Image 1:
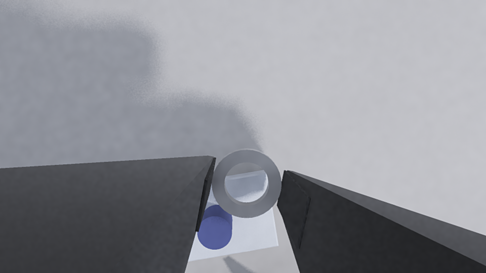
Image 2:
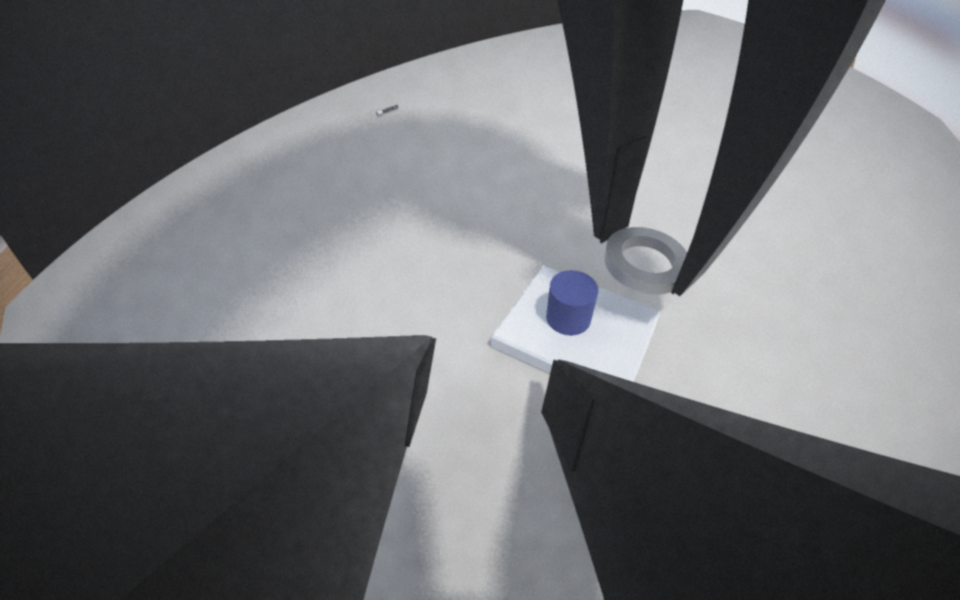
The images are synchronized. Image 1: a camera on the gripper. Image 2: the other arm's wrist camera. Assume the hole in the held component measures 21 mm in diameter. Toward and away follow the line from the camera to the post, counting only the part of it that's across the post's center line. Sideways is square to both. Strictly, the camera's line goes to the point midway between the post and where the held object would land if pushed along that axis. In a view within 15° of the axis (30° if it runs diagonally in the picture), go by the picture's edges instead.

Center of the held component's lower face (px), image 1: [246, 181]
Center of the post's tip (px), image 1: [214, 233]
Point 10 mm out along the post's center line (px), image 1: [212, 242]
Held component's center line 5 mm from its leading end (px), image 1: [246, 184]
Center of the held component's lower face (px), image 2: [645, 263]
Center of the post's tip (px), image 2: [574, 287]
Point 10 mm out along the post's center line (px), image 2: [577, 266]
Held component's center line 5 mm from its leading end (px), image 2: [648, 254]
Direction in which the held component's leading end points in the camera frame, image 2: [0.05, 0.67, 0.74]
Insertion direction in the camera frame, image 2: [0.04, 0.66, 0.75]
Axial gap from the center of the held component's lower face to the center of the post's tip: 1.7 mm
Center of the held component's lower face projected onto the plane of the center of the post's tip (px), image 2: [644, 267]
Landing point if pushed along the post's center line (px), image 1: [246, 180]
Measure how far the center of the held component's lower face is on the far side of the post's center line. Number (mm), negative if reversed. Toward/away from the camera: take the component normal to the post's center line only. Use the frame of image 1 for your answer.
-27.8
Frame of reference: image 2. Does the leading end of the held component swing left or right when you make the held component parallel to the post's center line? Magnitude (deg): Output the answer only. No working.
1° left
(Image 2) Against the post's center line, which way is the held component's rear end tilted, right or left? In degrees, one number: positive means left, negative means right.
1
